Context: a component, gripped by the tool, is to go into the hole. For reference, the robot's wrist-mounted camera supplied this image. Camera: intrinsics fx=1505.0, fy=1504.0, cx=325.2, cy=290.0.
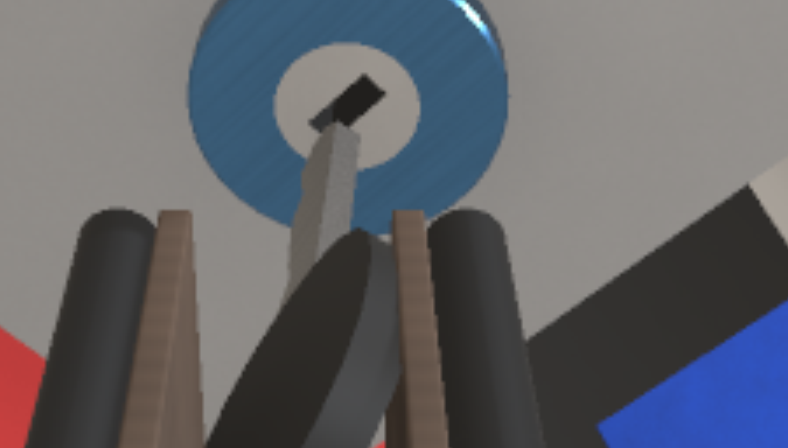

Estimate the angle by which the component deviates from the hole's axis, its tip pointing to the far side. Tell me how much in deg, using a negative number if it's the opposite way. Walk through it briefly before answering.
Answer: If it were straight, the component would be seen about 31° from end-on
It's seen about 25° from end-on
Its rear end leans 31 - 25 = 6° to the near side, so its tip points to the far side
Final answer: 6

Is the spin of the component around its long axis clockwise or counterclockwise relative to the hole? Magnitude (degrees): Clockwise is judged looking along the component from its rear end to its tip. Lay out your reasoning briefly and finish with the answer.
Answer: Across its tip, its midline runs from x=319, y=135 to x=342, y=148
Matched to the hole, that would run from x=321, y=133 to x=340, y=151
So it's rolled about 14° counterclockwise
Final answer: Counterclockwise, 14 deg

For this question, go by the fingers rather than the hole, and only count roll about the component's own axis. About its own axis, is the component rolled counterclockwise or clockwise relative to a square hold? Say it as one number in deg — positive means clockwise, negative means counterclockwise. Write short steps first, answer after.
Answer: Across its tip, its midline runs from x=319, y=135 to x=342, y=148
Square in the fingers, that would run from x=317, y=141 to x=344, y=142
So it's rolled about 31° clockwise
Final answer: 31

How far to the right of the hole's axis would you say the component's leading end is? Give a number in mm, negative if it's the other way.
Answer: -1.1

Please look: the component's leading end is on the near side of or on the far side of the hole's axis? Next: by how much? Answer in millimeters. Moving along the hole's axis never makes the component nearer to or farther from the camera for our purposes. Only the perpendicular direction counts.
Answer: Far side, 3.3 mm

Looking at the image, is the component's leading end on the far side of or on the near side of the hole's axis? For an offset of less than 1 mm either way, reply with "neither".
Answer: Far side
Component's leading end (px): x=331, y=142
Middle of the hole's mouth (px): x=347, y=108
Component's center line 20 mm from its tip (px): x=314, y=254
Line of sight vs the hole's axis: 30 deg

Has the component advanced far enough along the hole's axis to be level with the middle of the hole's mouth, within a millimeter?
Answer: Yes
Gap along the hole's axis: 0.3 mm
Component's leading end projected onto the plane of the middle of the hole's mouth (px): x=331, y=140
